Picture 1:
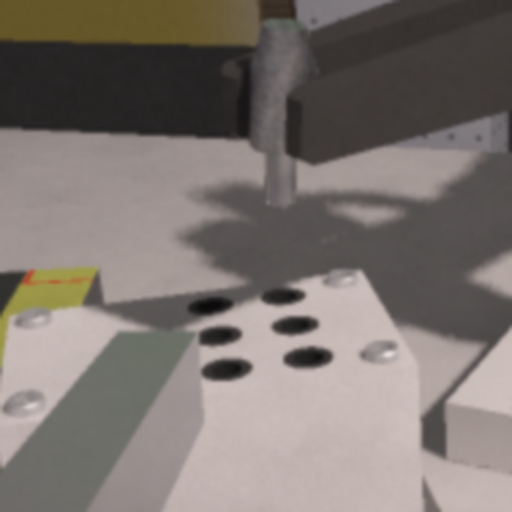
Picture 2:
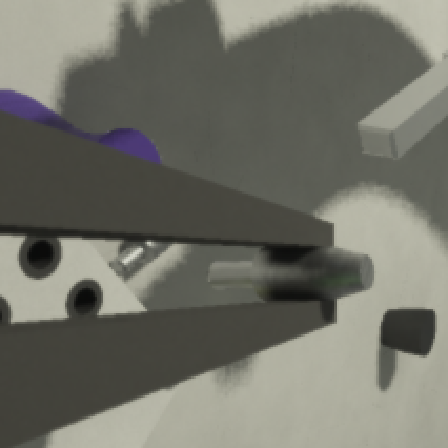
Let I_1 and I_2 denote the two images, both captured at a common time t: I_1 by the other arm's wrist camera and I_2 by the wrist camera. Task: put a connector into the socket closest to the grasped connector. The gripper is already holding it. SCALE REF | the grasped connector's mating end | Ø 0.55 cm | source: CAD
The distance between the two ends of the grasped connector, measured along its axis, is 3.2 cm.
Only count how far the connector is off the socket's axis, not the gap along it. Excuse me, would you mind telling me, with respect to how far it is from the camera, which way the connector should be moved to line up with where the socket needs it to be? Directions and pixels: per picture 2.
Nearer the camera

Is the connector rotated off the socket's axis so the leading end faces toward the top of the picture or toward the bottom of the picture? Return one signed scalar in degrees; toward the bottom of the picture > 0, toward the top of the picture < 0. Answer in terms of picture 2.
9

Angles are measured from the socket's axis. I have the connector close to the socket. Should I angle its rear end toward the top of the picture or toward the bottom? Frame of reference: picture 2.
Bottom
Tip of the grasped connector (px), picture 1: (280, 203)
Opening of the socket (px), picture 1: (308, 357)
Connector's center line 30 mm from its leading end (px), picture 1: (284, 34)
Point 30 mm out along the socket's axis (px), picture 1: (296, 208)
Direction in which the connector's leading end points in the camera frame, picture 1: [-0.09, 0.85, 0.52]
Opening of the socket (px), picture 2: (40, 254)
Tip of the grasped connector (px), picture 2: (213, 275)
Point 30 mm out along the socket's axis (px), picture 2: (189, 274)
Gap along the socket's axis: 32.1 mm
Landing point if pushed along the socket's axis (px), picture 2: (58, 254)
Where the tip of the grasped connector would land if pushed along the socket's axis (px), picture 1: (294, 366)
